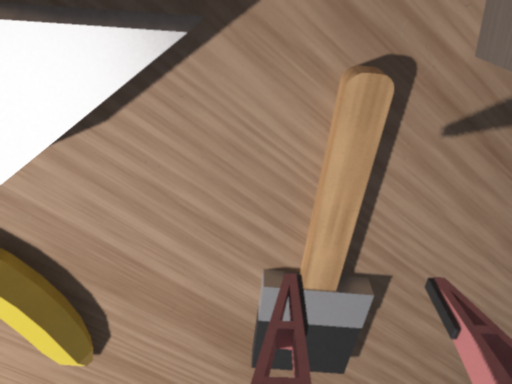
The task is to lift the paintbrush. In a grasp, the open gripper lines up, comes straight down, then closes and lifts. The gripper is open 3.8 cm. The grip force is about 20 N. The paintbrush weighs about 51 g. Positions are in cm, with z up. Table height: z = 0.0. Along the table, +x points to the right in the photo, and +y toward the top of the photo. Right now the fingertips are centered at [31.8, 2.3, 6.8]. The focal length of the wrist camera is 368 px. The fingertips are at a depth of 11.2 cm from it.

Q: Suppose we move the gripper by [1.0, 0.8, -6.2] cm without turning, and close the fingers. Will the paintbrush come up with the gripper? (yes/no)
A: yes

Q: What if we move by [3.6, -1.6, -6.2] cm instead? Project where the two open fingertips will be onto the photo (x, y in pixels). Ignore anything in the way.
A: [363, 209] and [443, 211]

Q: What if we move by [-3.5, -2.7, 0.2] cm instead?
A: [193, 342] and [305, 345]

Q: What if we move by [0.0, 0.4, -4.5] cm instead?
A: [291, 191] and [385, 194]
